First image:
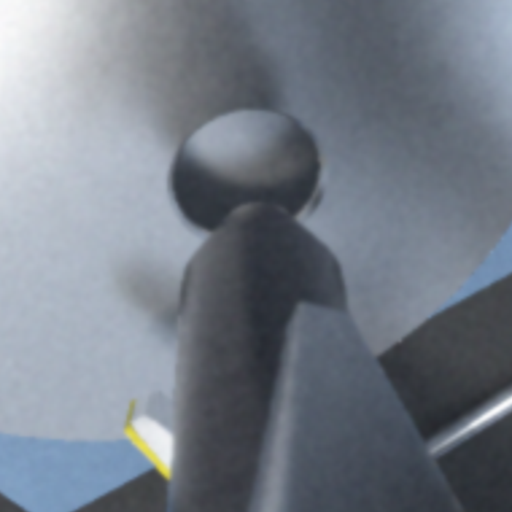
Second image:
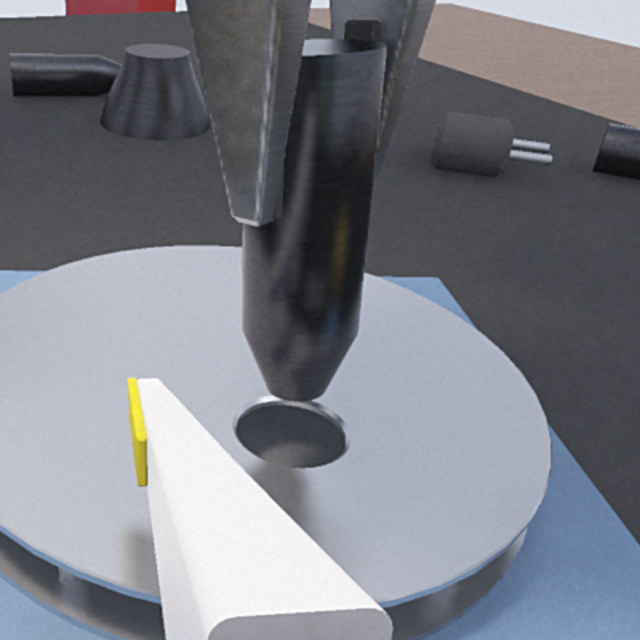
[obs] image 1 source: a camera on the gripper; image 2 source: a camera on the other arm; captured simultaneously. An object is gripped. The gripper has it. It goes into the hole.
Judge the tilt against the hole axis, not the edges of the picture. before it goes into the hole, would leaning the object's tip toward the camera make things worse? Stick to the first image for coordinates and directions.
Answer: no

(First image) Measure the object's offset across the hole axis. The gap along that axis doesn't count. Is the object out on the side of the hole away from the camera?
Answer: Yes

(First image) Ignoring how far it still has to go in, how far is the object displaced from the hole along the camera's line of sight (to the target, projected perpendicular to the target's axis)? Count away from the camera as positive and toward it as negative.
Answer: +1.8 mm

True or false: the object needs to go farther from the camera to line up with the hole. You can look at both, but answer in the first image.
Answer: False

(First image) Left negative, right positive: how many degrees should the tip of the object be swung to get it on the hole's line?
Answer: -6.2°

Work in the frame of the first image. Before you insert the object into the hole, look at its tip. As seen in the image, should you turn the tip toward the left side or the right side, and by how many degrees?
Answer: The left side, 6.2 degrees

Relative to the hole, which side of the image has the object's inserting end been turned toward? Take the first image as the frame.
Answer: Right
